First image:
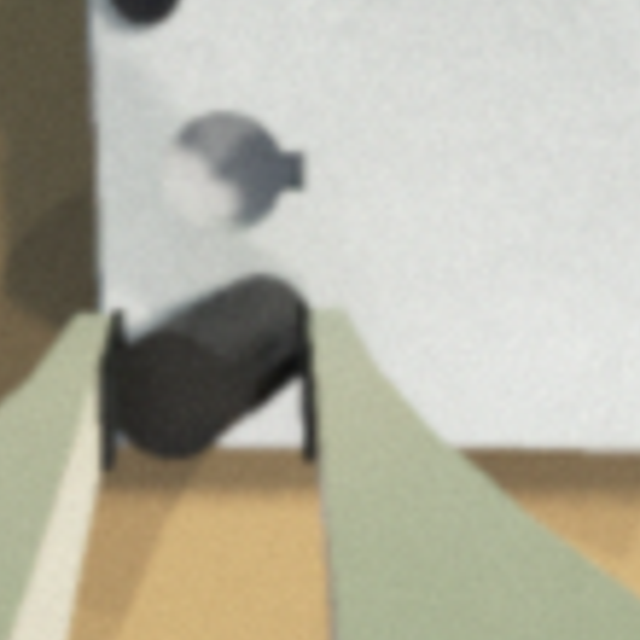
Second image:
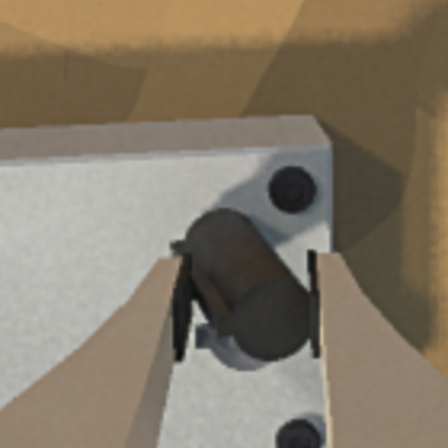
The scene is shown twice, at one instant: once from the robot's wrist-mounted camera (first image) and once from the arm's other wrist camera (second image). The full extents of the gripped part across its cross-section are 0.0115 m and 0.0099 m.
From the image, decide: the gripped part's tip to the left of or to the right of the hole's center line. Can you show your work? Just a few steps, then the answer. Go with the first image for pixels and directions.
Leading end at (261,330), hole at (224,172)
Gap along the axis ≈ 3.2 mm
Pushed straight in, it lands at (266,321)
Its miss has a component of 40.0 px to the right
Scale that way ≈ 11.39 px/mm
Offset = 40.0 / 11.39 = 3.5 mm
Final answer: Right
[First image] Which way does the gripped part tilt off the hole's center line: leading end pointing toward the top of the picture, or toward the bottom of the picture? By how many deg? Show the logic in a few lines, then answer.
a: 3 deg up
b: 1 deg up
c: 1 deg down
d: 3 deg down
Leading end at (261,330)
20 mm back along its center line: (191,379)
If it were straight, that would be at (230,392)
The difference has a component of 11.2 px toward the top of the picture
At about 12.56 px/mm, that's 11.2 / 12.56 = 0.9 mm
Its tail end leans asin(0.9 / 20) = 3° that way, so its leading end points toward the bottom of the picture
Final answer: d
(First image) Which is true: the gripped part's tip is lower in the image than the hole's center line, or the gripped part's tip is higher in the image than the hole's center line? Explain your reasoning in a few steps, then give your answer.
Leading end at (261,330), hole at (224,172)
Gap along the axis ≈ 3.2 mm
Pushed straight in, it lands at (266,321)
Its miss has a component of 148.9 px toward the bottom of the picture
Scale that way ≈ 11.24 px/mm
Offset = 148.9 / 11.24 = 13.2 mm
Final answer: Lower
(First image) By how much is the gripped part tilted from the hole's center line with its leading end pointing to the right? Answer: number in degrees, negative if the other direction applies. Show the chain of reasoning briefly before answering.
Leading end at (261,330)
20 mm back along its center line: (191,379)
If it were straight, that would be at (230,392)
The difference has a component of 38.6 px to the left
At about 12.87 px/mm, that's 38.6 / 12.87 = 3.0 mm
Its tail end leans asin(3.0 / 20) = 9° that way, so its leading end points to the right
Final answer: 9
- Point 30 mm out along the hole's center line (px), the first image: (167,240)
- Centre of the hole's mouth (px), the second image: (247,333)
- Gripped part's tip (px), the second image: (221,245)
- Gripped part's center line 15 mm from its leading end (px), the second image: (250,286)
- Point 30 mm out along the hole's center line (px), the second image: (273,426)
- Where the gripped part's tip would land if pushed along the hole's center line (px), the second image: (219,238)
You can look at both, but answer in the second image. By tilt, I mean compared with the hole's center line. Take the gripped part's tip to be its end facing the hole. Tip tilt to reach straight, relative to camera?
5° away from the camera.
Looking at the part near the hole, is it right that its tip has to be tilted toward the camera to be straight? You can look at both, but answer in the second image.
No
